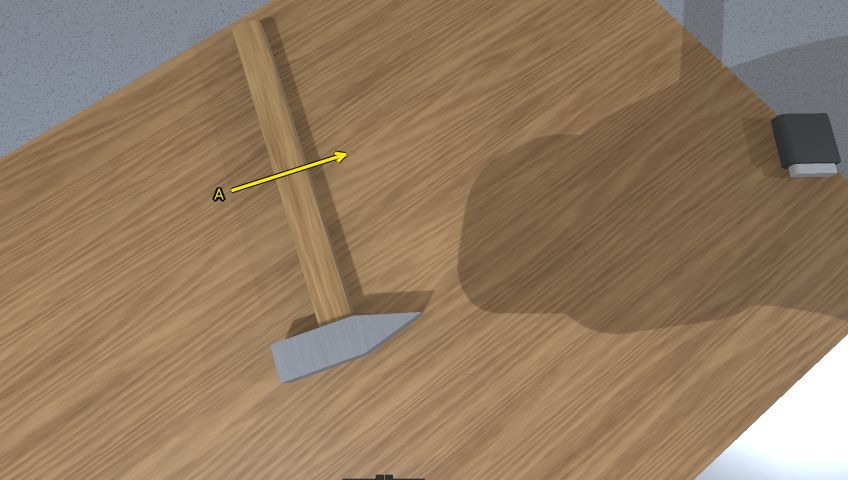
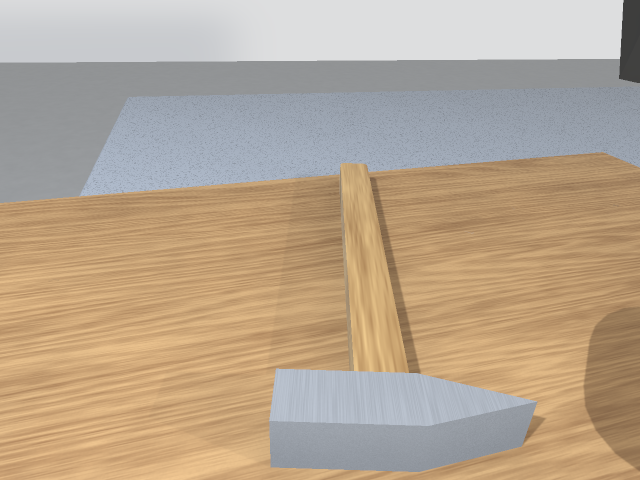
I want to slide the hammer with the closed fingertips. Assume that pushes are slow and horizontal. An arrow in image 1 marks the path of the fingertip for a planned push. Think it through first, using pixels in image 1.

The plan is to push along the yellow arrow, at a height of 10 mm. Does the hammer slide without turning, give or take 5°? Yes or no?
Center of mass: (330, 315)
Path: (232, 190) to (344, 154)
Looking along the push, its line passes 90 mm left of the center of mass.
Pushing on the left turns it clockwise.
Answer: No
